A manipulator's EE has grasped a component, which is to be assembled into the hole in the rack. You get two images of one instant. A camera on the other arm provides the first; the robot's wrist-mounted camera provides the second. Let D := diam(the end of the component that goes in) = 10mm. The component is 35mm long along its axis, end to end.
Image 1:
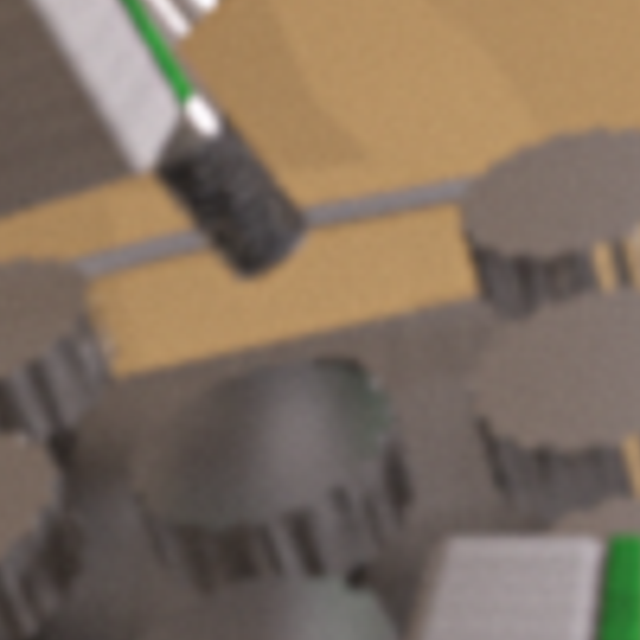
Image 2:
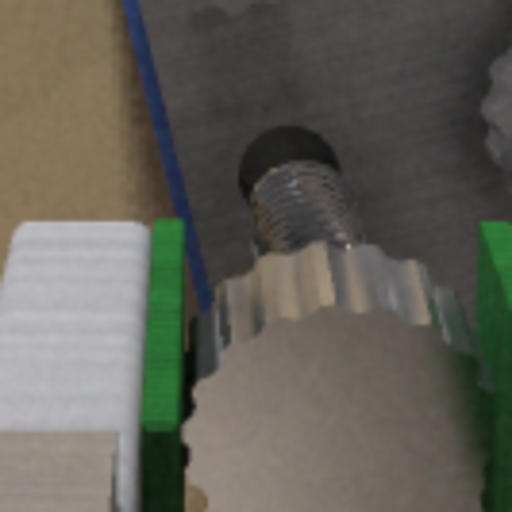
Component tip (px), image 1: (273, 251)
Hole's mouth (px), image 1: (317, 386)
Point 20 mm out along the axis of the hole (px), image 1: (264, 227)
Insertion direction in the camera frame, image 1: [0.19, 0.83, 0.51]
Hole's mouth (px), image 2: (289, 175)
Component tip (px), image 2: (301, 205)
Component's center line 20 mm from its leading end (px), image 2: (322, 328)
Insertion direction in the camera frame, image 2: [0.01, -0.04, 1.00]
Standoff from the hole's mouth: 17.1 mm
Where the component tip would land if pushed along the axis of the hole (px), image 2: (289, 174)
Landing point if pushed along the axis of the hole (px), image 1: (318, 386)
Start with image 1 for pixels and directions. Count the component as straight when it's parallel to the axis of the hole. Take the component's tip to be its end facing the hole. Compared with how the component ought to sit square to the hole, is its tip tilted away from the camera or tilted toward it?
Toward it
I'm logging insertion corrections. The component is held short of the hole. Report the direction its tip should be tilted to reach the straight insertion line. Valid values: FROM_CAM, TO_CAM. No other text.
FROM_CAM
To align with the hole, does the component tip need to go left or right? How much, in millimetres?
Left, 0.1 mm
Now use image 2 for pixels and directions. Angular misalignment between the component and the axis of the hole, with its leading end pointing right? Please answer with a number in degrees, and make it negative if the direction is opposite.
-1
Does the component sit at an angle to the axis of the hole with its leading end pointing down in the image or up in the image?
Up
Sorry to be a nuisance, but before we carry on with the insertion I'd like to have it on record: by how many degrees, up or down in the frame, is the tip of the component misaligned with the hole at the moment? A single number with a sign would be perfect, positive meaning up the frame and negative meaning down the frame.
+20°
